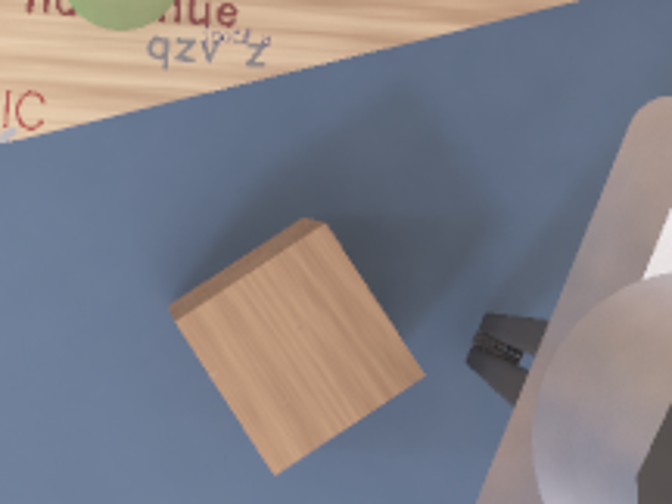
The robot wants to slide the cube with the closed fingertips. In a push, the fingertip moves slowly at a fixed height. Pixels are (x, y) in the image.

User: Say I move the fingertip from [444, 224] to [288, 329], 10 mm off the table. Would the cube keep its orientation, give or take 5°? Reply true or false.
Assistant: true
